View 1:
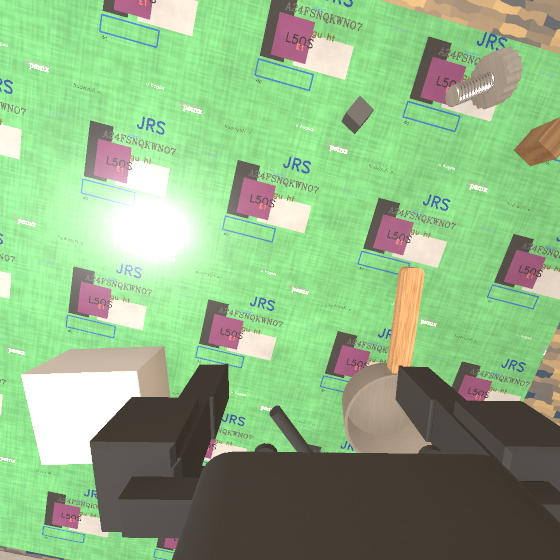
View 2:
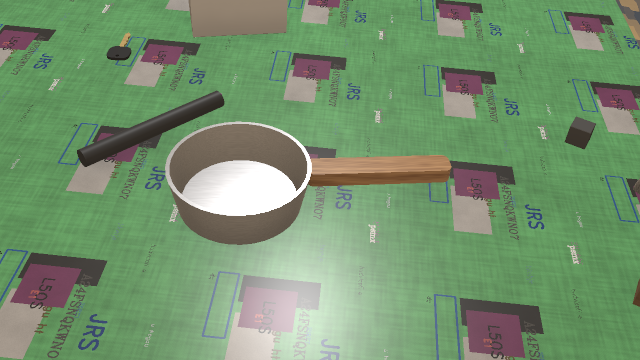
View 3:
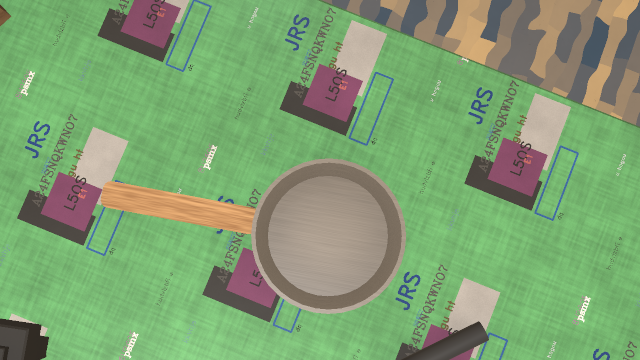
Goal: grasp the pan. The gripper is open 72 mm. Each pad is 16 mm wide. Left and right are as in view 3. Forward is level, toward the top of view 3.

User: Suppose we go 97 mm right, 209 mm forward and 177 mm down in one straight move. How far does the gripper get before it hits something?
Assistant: All the way
